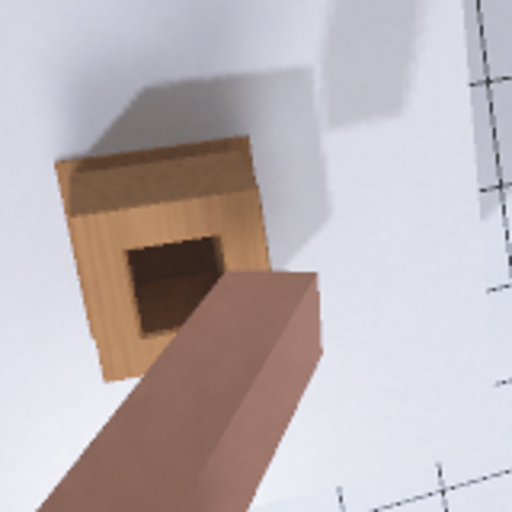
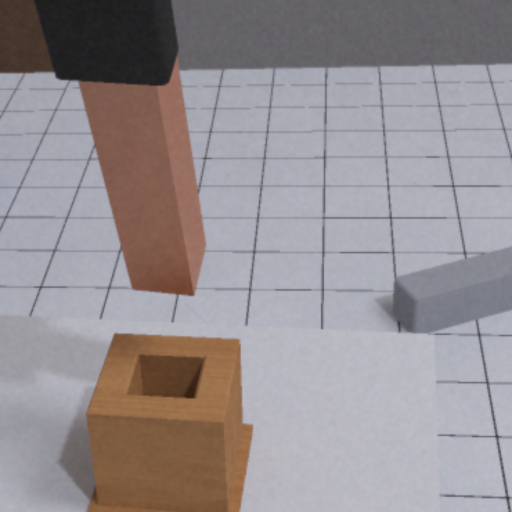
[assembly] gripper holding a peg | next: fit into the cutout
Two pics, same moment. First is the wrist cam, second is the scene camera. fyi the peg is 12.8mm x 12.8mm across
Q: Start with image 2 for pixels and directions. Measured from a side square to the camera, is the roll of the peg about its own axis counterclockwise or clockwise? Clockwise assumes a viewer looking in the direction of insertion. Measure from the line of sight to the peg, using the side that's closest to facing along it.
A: Clockwise
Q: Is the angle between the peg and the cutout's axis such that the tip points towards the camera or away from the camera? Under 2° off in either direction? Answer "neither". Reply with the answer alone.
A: Away
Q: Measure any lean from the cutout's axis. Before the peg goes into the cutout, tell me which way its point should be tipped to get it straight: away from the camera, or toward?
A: Toward
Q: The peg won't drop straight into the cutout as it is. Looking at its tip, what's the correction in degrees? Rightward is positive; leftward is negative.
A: -4°
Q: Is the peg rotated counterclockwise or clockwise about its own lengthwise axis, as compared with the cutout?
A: Clockwise
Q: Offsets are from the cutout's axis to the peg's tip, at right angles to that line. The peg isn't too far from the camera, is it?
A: Yes, it is.
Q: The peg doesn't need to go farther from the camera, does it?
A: No, it doesn't.
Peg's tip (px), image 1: (275, 312)
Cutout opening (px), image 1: (181, 285)
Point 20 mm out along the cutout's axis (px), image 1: (192, 332)
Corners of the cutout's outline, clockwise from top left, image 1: (126, 251), (220, 235), (234, 318), (142, 335)
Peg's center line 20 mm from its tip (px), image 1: (237, 374)
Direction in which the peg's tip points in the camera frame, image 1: [0.01, -0.34, 0.94]
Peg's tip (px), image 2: (169, 267)
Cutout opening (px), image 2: (165, 373)
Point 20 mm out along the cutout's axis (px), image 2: (158, 291)
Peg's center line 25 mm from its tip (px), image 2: (153, 188)
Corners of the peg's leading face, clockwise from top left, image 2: (145, 239), (206, 244), (194, 296), (132, 289)
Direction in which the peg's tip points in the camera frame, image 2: [0.14, 0.53, 0.83]
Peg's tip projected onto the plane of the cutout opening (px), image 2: (175, 340)
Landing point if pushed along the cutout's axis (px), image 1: (258, 272)
